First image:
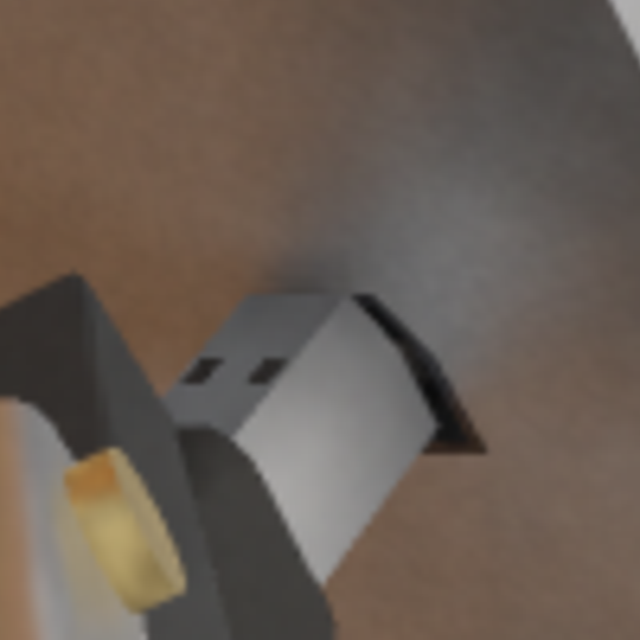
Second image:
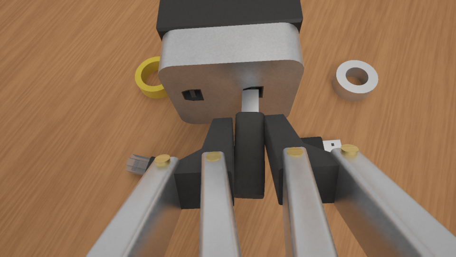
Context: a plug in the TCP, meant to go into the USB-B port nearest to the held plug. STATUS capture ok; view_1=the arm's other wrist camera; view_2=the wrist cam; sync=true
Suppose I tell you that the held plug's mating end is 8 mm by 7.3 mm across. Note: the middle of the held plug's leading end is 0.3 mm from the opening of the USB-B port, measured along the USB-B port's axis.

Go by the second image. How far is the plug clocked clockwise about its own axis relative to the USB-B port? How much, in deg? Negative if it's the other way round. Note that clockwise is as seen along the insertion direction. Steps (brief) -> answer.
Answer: Across its tip, its midline runs from [242, 93] to [258, 93]
Matched to the USB-B port, that would run from [242, 93] to [258, 93]
So it's rolled about 0°
=> 0
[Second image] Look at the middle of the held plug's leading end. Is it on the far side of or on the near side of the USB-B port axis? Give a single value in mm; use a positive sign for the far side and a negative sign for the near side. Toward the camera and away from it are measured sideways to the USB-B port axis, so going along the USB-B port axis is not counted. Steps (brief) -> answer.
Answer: The second image: tip at [250, 93], USB-B port at [253, 92]
The first image: tip at [332, 357], USB-B port at [354, 373]
Let g be the gap along the axis, d the offset away from the second image's camera, and s the offset to the right in the second image
s ≈ -1.3 mm
In the second image it looks 0.4 mm out along the axis: 0.85 g + 0.52 d = 0.4
In the first image it looks -1.2 mm across the axis (right is positive): -0.62 d + 0.79 s = -1.2
Solving: g = 0.3 mm, d = 0.3 mm
=> 0.3
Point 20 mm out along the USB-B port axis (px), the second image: [255, 133]
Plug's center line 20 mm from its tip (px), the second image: [249, 134]
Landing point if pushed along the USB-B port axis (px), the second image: [250, 93]
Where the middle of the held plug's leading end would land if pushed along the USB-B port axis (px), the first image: [336, 352]
